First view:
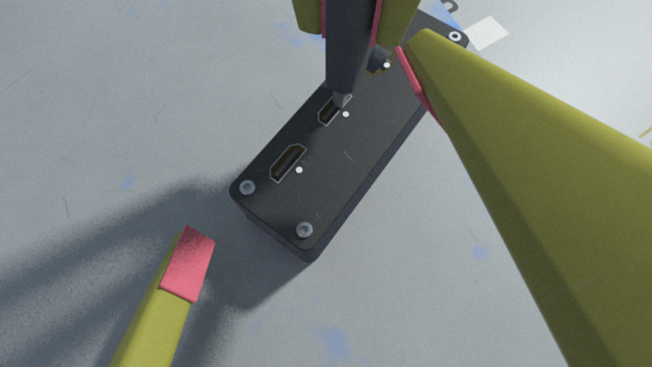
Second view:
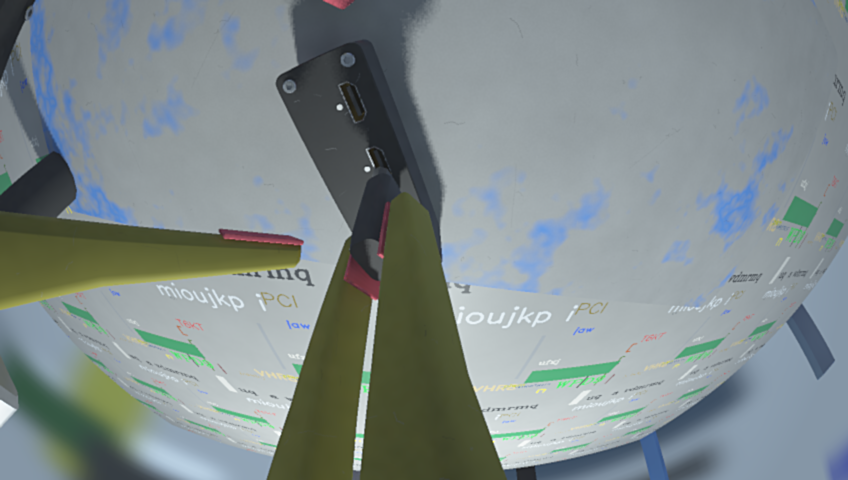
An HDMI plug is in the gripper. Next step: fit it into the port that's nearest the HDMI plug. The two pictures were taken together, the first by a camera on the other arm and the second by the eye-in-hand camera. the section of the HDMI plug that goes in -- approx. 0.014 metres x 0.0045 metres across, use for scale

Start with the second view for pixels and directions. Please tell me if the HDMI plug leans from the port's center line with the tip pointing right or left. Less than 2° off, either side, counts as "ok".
ok
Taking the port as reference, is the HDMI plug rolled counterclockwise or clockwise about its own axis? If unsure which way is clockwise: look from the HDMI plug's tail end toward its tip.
Counterclockwise
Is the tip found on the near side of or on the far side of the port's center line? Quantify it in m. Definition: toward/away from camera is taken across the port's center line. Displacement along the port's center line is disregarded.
0.0061 m to the far side
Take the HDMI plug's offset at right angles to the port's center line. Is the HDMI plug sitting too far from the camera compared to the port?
Yes
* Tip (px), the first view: (344, 91)
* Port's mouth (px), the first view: (333, 106)
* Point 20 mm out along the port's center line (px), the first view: (334, 67)
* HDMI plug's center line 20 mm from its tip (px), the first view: (348, 49)
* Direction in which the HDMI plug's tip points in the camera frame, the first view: [0.00, 0.36, 0.93]
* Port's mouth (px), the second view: (380, 164)
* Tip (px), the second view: (388, 181)
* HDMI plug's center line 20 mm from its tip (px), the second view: (383, 210)
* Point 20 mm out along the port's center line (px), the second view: (373, 191)
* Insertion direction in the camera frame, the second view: [0.00, -0.63, 0.77]
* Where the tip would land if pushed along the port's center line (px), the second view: (388, 181)
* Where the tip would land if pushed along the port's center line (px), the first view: (344, 91)
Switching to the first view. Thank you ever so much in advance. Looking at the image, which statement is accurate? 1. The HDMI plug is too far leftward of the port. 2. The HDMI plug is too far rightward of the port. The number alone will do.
2
